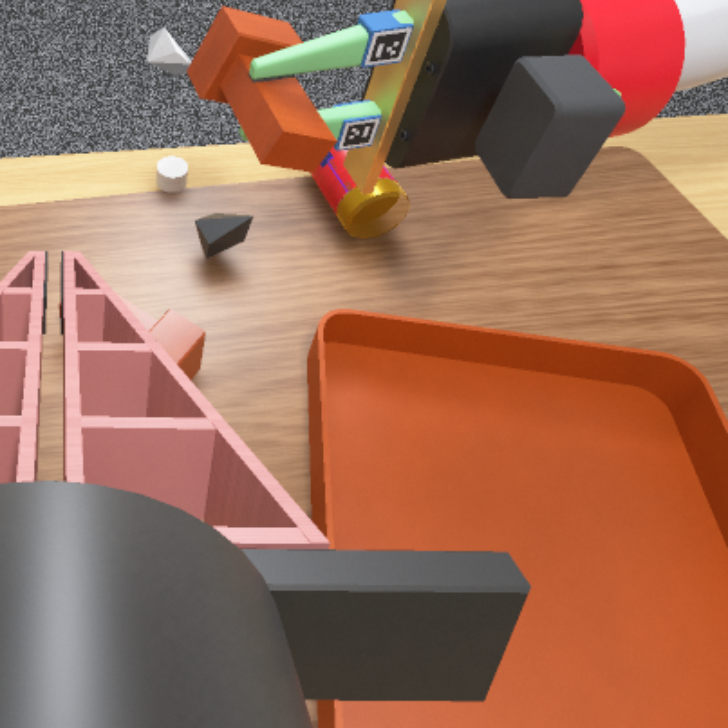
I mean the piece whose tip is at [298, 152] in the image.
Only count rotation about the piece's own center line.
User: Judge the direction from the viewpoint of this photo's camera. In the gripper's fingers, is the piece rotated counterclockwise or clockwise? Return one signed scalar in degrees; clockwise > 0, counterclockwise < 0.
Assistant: 22
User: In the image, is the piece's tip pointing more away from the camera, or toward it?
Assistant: toward
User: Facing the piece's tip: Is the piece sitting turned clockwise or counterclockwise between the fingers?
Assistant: clockwise
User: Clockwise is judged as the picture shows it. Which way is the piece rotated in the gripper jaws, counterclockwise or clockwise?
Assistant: clockwise
